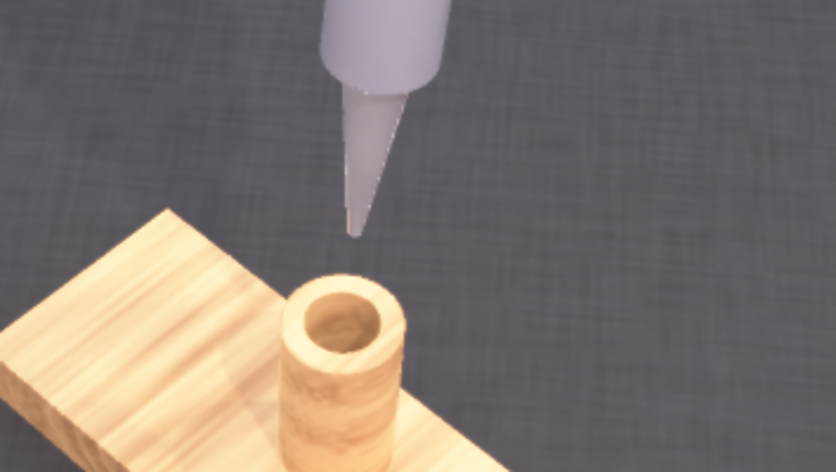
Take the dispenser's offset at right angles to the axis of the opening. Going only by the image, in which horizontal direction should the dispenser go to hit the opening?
Leftward
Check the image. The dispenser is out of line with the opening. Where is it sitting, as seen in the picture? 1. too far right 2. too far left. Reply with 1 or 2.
1
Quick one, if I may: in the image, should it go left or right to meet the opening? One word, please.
left
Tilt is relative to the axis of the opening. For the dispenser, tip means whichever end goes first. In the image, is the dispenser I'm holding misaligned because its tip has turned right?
No
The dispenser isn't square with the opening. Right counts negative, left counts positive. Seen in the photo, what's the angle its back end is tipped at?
-4°
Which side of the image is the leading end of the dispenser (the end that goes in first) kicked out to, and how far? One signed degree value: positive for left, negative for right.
4°
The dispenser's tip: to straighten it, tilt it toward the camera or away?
Away, by 5°.
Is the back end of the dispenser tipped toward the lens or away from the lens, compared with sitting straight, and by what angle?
Away from the lens, 5°
